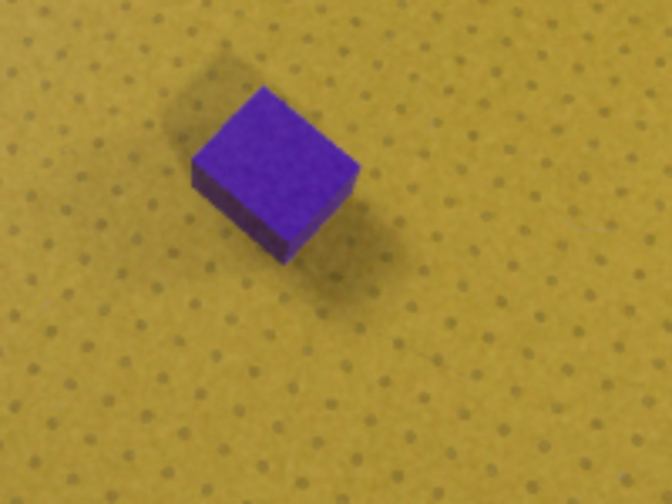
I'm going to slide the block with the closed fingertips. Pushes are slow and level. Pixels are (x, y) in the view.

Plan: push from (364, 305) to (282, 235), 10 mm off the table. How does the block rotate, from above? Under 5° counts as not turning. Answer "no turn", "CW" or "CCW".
CW
